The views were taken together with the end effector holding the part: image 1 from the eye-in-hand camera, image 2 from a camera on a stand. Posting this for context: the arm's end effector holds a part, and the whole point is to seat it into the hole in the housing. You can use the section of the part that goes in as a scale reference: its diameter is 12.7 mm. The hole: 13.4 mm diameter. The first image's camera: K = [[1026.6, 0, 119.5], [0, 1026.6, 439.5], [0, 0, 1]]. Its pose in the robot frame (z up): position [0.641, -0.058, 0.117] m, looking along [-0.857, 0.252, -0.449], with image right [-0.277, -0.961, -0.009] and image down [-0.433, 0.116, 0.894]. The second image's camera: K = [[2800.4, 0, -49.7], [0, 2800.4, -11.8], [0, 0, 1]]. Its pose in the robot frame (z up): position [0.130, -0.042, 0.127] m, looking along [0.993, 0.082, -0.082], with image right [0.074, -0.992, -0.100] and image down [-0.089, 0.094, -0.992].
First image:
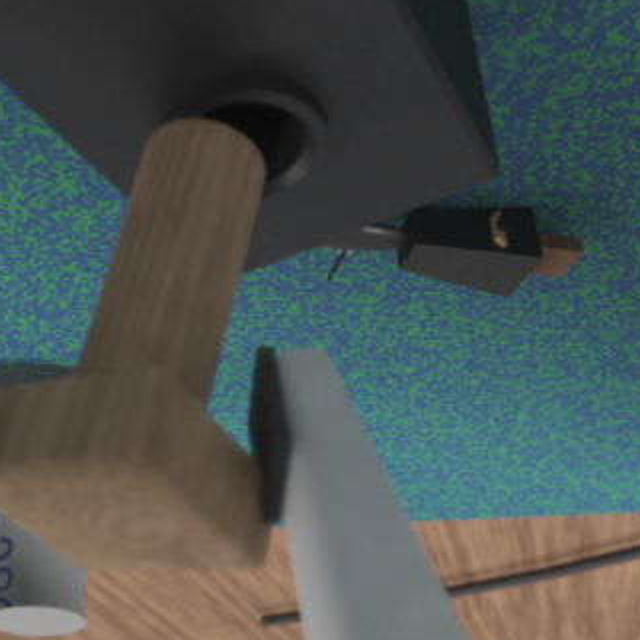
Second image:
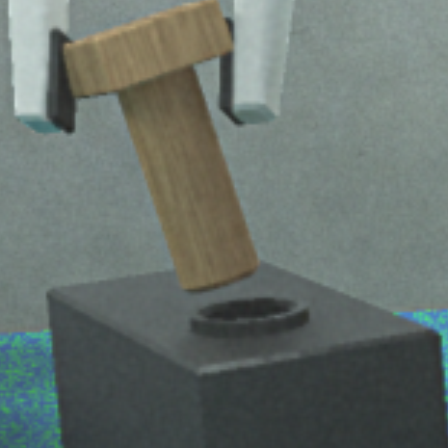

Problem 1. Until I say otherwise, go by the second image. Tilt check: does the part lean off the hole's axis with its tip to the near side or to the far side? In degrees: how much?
near side, 4°
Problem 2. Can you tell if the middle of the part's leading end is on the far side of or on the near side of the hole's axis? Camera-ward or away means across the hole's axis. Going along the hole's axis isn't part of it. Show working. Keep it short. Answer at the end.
The second image: tip at (223, 282), hole at (247, 309)
The first image: tip at (206, 157), hole at (243, 154)
Let g be the gap along the axis, d the offset away from the second image's camera, and s the offset to the right in the second image
s ≈ -3.3 mm
In the second image it looks 4.3 mm out along the axis: 0.98 g + 0.2 d = 4.3
In the first image it looks 0.0 mm out along the axis: 0.74 g - 0.66 d - 0.08 s = 0.0
Solving: g = 3.5 mm, d = 4.3 mm
Answer: far side
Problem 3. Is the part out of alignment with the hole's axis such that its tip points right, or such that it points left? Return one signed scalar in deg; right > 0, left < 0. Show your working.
Tip at (223, 282)
30 mm back along its center line: (161, 98)
If it were straight, that would be at (205, 90)
The difference has a component of 44.4 px left
At about 6.5 px/mm, that's 44.4 / 6.5 = 6.8 mm
Its back end leans asin(6.8 / 30) = 13° that way, so its tip points right
Answer: 13
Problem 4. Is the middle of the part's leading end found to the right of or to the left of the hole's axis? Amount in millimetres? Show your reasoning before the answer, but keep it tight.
Tip at (223, 282), hole at (247, 309)
Gap along the axis ≈ 3.5 mm
Pushed straight in, it lands at (225, 304)
Its miss has a component of 21.7 px left
Scale that way ≈ 6.52 px/mm
Offset = 21.7 / 6.52 = 3.3 mm
Answer: left, 3.3 mm
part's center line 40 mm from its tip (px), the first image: (111, 497)
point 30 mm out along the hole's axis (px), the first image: (257, 394)
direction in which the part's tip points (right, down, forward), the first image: [0.25, -0.87, 0.44]
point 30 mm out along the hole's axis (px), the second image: (229, 115)
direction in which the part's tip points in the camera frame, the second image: [0.32, 0.95, -0.01]
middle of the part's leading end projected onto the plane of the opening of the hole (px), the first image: (205, 131)
